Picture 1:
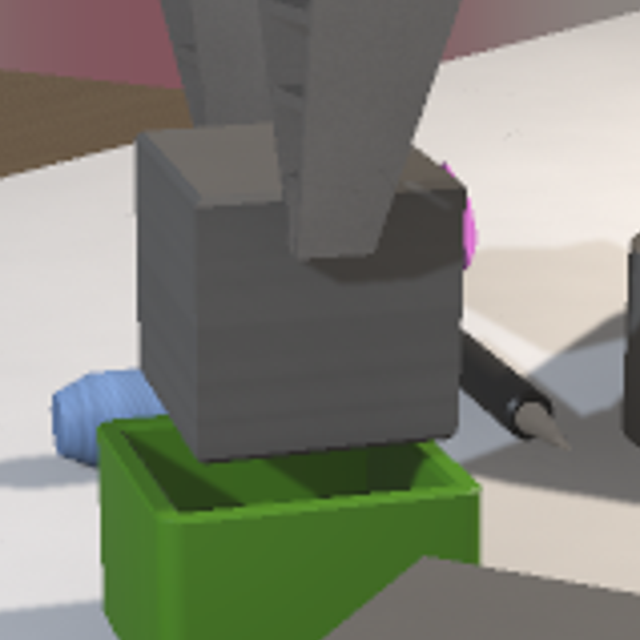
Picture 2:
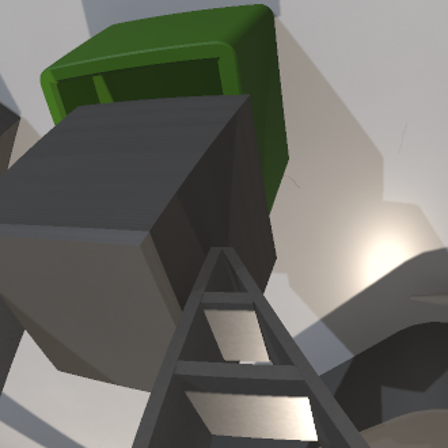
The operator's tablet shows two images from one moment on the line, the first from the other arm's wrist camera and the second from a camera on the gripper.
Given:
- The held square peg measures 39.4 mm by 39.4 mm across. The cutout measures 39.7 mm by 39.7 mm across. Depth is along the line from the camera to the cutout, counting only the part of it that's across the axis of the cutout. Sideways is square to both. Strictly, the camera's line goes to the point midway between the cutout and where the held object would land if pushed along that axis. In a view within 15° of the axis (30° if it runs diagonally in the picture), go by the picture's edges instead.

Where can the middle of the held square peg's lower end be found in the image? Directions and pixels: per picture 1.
[292, 407]
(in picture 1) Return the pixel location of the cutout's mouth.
[281, 453]
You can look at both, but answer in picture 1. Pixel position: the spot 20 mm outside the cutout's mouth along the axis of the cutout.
[280, 324]
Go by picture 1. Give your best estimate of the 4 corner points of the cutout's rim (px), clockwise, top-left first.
[124, 426], [367, 403], [451, 483], [182, 510]
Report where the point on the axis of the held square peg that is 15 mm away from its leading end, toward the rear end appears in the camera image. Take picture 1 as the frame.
[292, 314]
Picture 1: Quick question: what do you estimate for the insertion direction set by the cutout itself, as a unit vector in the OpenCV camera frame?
[0.01, 0.95, 0.31]
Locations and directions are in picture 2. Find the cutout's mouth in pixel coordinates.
[149, 154]
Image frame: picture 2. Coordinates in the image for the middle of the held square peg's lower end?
[179, 179]
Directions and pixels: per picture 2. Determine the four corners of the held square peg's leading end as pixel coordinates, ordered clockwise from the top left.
[87, 108], [246, 97], [272, 250], [135, 240]
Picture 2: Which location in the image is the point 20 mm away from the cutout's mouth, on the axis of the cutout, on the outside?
[108, 211]
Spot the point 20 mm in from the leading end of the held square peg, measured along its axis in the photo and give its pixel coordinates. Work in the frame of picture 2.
[136, 242]
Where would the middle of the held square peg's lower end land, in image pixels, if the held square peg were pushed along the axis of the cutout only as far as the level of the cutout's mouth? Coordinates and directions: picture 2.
[186, 168]
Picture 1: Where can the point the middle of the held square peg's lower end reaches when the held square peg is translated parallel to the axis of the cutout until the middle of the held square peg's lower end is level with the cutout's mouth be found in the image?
[292, 434]
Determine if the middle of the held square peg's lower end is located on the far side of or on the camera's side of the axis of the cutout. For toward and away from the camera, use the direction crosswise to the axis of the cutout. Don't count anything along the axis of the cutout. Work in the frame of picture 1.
Far side
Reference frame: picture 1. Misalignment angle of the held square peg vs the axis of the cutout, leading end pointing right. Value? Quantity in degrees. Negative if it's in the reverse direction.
-0.7
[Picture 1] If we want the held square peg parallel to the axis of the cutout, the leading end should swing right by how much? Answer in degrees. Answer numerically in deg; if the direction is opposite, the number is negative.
+0.7
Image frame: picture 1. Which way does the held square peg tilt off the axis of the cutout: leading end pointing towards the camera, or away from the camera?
Away
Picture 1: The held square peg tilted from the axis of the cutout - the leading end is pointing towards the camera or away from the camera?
Away
